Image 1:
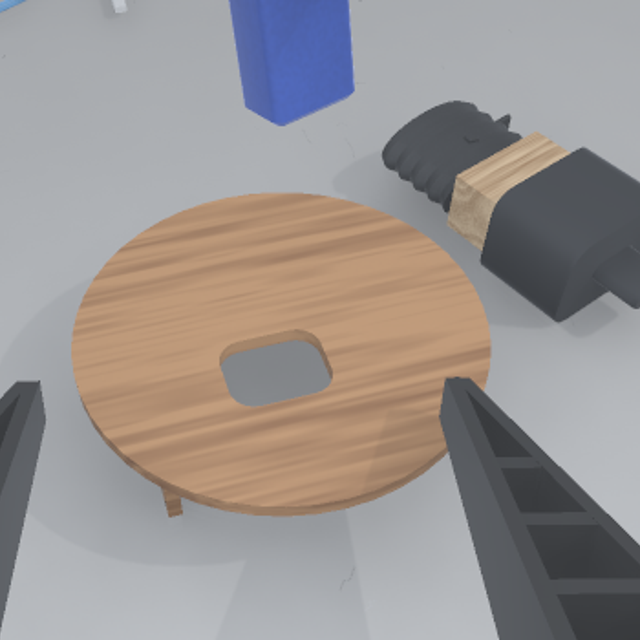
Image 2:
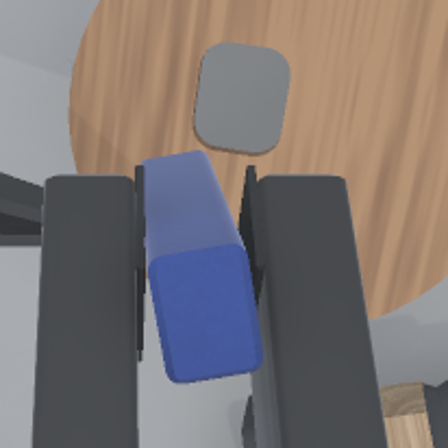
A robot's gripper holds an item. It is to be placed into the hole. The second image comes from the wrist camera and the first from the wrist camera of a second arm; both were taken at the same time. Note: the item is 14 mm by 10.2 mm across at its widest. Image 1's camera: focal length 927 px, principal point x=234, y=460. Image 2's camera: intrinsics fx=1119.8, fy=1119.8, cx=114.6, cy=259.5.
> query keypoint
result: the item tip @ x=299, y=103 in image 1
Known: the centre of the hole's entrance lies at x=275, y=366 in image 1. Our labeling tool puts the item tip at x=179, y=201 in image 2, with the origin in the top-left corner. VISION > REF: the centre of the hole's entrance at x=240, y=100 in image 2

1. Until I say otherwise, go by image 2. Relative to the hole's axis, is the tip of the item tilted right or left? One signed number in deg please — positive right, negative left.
-11.9
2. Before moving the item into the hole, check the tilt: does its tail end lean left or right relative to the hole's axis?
Right
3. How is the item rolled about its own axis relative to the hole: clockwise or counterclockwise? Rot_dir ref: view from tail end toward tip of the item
Counterclockwise
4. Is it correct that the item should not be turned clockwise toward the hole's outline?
No
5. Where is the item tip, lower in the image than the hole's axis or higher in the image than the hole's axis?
Lower
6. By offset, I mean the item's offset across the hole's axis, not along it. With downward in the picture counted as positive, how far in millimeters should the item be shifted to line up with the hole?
-3 mm
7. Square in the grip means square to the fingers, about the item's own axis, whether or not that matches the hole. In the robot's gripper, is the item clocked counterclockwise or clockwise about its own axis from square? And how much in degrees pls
10.4 deg counterclockwise
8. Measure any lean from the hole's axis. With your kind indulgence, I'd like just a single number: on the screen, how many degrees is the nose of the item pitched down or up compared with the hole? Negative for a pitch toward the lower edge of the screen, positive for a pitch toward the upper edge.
-2.9°
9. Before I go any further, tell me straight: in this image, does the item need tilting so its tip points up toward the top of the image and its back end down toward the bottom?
Yes
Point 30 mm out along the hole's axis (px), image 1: x=276, y=254
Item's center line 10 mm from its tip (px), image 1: x=292, y=33
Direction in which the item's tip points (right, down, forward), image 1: [0.15, 0.69, 0.70]
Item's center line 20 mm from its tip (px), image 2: x=188, y=239
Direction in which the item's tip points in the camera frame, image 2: [0.00, -0.29, 0.96]
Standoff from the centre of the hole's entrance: 60 mm
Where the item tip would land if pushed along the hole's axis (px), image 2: x=227, y=112
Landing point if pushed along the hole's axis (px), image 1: x=292, y=371
